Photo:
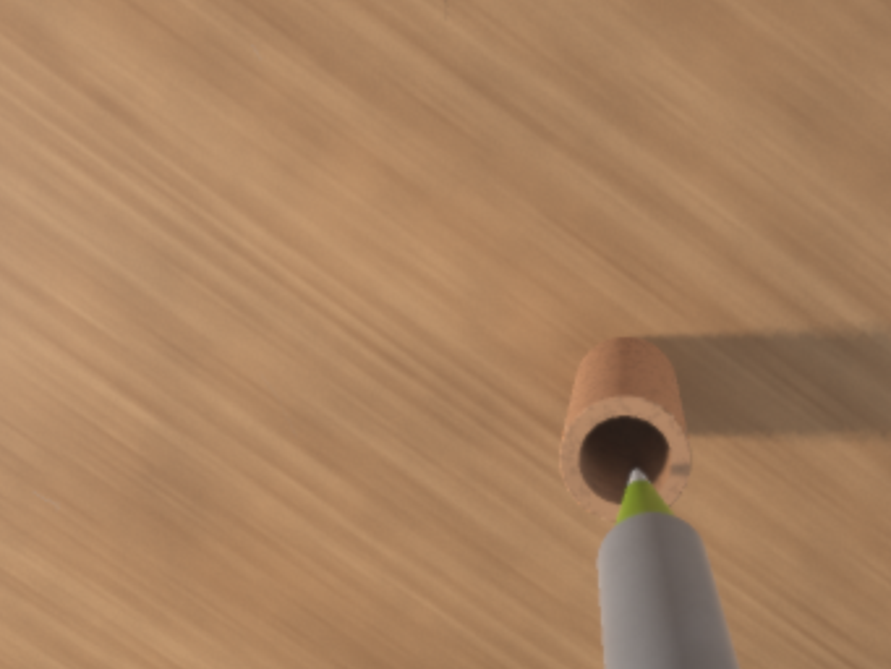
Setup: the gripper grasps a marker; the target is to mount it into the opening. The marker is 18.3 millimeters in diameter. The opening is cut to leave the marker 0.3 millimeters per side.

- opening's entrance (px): (625, 460)
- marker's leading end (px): (636, 473)
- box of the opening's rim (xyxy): [578, 415, 671, 504]
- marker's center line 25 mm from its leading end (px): (647, 532)
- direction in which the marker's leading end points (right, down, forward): [0.00, -0.29, 0.96]
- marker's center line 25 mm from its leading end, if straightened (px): (638, 520)
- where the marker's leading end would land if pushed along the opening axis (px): (636, 469)
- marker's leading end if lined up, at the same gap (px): (625, 464)
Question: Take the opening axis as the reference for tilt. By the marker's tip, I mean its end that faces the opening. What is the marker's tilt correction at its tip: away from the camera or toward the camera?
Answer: The tip needs 6° away from the camera.
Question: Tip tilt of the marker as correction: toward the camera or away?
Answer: As correction, the tip should be tilted 6° away from the camera.
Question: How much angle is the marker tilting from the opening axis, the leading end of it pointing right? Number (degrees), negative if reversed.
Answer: -4
